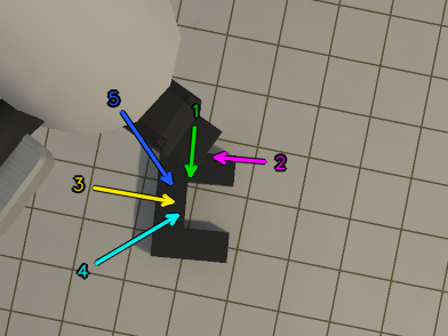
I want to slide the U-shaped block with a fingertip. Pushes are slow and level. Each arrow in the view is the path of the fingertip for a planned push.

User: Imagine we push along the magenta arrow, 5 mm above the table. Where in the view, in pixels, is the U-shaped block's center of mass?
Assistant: (188, 205)

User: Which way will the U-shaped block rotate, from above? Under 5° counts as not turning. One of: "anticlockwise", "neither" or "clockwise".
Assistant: anticlockwise
